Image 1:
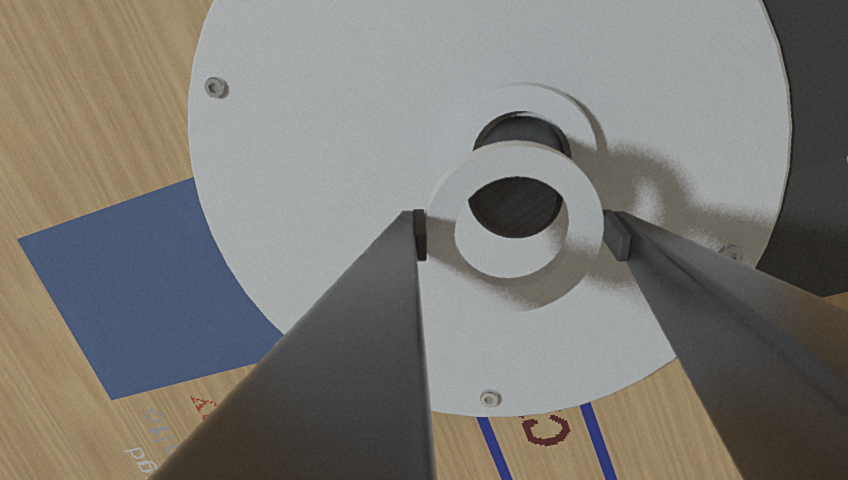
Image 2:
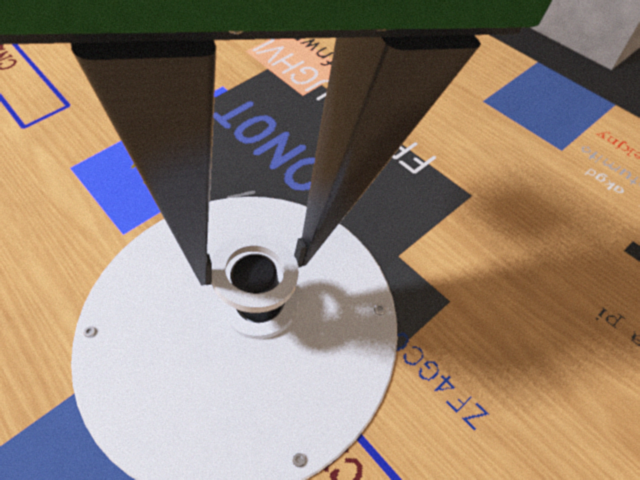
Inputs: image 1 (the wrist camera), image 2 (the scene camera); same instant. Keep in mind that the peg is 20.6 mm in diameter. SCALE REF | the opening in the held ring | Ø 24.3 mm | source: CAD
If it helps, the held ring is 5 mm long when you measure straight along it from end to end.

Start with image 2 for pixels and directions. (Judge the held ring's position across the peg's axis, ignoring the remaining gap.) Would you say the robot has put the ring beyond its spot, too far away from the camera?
No
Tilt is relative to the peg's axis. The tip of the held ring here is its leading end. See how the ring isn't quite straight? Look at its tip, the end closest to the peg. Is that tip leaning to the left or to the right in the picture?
Left
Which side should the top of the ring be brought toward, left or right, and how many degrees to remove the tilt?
Left, 12°
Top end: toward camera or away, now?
away
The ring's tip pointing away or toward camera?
toward
